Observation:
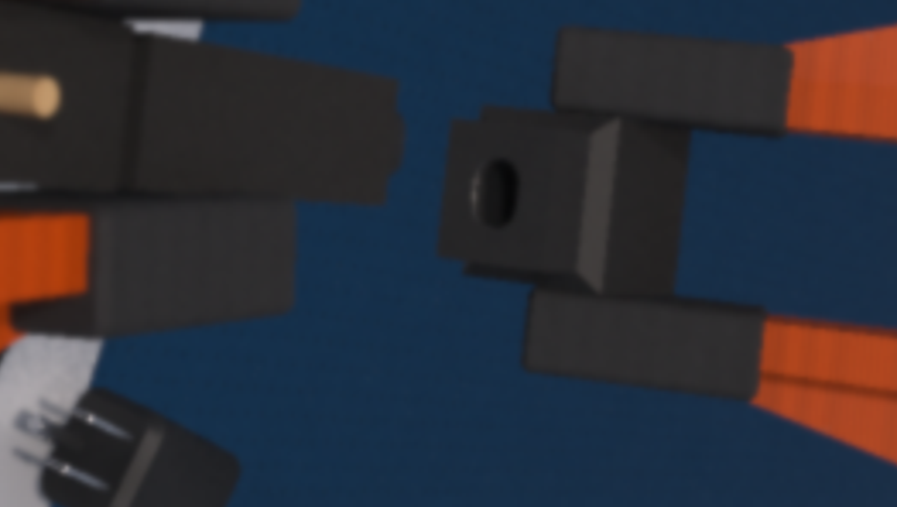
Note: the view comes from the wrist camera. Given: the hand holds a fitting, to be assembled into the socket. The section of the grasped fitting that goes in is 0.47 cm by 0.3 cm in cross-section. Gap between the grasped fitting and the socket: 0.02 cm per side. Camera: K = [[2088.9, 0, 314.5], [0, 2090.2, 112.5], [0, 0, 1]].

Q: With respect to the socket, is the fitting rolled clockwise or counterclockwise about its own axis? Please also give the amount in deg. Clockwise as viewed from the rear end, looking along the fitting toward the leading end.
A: 0 deg
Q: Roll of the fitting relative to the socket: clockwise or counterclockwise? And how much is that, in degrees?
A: 0 deg
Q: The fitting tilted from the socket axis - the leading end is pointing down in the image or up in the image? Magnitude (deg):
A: 0 deg
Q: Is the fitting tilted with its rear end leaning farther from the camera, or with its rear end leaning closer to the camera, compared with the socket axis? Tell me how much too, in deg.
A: 0 deg
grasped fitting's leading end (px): (385, 143)
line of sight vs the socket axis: 25 deg
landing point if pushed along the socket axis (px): (500, 157)
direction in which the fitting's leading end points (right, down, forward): [0.50, 0.07, 0.86]
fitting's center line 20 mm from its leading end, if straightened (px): (220, 121)
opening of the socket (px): (495, 193)
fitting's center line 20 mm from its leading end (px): (220, 121)
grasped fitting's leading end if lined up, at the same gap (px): (380, 182)
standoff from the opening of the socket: 17.6 mm
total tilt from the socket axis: 0 deg
